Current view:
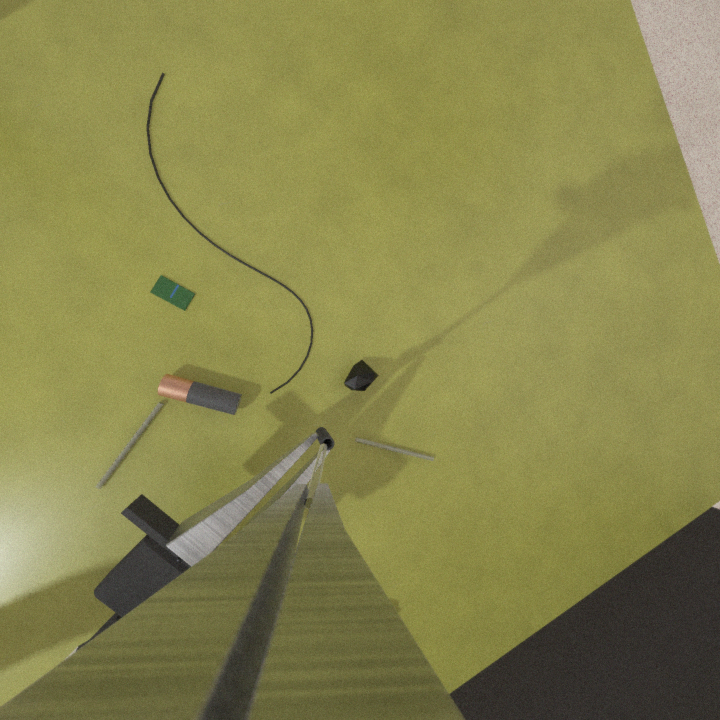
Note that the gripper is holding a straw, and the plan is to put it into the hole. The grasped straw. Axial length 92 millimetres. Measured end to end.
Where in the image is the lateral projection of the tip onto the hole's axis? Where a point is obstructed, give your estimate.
(329, 446)
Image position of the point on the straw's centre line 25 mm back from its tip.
(321, 457)
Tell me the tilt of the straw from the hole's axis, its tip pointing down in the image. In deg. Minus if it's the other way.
-1
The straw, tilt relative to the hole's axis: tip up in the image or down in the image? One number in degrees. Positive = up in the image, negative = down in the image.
+1
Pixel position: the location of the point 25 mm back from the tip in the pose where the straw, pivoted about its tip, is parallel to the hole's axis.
(328, 456)
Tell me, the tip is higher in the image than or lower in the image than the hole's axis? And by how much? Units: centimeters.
0.04 cm lower
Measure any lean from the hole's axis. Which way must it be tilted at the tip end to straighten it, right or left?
left
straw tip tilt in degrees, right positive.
10
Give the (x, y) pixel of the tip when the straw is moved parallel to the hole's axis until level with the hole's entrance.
(322, 444)
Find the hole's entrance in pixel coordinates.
(327, 443)
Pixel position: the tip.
(323, 447)
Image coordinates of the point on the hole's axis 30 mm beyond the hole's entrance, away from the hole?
(334, 454)
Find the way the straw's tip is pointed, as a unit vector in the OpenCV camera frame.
[-0.05, 0.00, 1.00]
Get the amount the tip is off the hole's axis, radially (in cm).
0.39
